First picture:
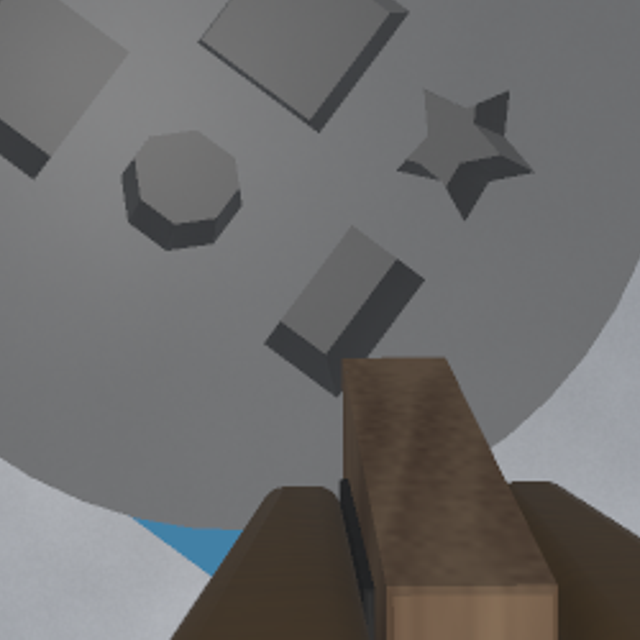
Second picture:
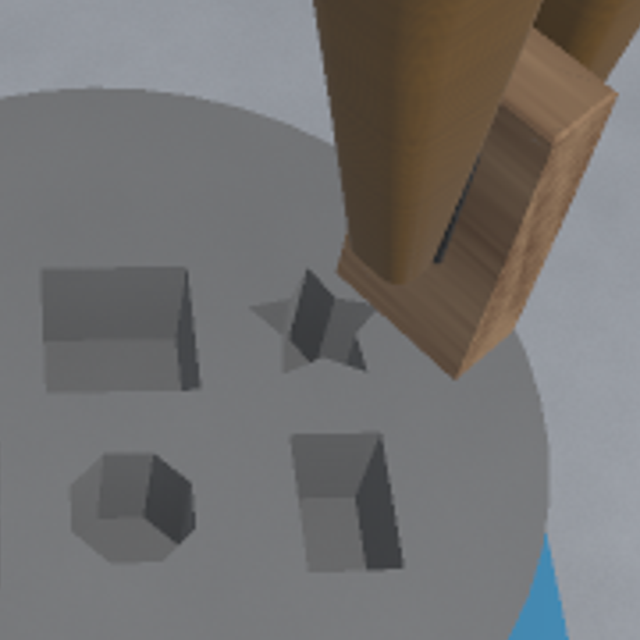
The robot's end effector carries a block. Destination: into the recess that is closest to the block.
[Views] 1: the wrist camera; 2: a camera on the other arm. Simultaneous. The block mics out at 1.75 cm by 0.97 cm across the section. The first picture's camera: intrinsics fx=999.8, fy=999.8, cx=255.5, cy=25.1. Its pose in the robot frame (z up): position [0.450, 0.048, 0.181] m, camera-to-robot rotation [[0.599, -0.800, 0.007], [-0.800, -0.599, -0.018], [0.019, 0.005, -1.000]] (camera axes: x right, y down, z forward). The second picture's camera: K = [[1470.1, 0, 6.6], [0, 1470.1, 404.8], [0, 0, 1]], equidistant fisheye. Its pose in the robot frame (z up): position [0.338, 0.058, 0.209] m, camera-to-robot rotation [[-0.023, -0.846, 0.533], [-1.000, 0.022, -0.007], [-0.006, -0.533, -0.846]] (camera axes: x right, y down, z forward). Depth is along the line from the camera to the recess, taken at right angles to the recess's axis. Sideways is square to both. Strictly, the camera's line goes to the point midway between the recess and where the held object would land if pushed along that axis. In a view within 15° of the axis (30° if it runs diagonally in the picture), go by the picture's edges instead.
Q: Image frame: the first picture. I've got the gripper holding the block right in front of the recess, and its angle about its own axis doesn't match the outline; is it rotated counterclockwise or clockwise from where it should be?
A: It's rotated 38° counterclockwise from where it should be.
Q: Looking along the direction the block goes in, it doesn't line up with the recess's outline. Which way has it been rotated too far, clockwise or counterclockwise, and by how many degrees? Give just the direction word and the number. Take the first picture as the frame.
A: counterclockwise 38
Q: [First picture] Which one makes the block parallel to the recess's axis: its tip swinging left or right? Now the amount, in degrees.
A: left, 2°
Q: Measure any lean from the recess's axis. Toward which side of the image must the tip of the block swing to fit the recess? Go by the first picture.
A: Left
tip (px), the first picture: (394, 447)
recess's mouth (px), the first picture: (344, 311)
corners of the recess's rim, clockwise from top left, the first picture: (352, 224), (425, 279), (337, 398), (263, 343)
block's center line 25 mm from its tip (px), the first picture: (437, 605)
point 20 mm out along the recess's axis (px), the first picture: (362, 360)
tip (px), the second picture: (424, 303)
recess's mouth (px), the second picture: (346, 500)
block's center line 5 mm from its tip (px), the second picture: (434, 276)
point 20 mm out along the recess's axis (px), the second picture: (377, 420)
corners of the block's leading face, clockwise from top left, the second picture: (335, 274), (395, 229), (512, 332), (453, 382)
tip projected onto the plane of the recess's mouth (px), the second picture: (347, 501)
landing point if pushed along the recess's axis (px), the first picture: (344, 312)
